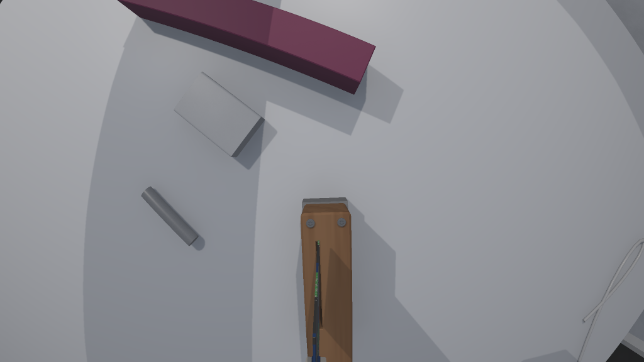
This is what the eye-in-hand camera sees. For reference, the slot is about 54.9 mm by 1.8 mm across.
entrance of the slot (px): (319, 287)
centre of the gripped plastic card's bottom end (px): (318, 285)
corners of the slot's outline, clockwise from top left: (316, 243), (319, 242), (322, 328), (319, 328)
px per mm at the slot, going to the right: 1.7
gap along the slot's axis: 7.4 mm
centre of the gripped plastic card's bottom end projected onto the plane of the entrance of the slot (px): (318, 280)
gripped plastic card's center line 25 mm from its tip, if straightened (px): (318, 303)
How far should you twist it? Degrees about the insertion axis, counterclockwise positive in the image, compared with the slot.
+2
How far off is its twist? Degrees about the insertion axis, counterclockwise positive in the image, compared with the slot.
-2
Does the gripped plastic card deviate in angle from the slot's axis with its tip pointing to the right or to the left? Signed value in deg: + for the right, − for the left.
0
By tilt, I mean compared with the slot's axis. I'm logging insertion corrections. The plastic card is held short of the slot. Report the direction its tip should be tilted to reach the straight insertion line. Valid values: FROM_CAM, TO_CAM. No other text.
FROM_CAM
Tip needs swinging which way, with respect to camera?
Away from the camera.
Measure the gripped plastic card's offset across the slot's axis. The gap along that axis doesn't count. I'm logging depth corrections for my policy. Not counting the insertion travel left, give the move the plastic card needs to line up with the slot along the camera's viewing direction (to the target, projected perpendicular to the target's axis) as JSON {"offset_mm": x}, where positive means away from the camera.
{"offset_mm": 4.2}
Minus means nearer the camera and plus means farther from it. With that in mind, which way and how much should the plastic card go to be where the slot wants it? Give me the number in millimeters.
+4.2 mm
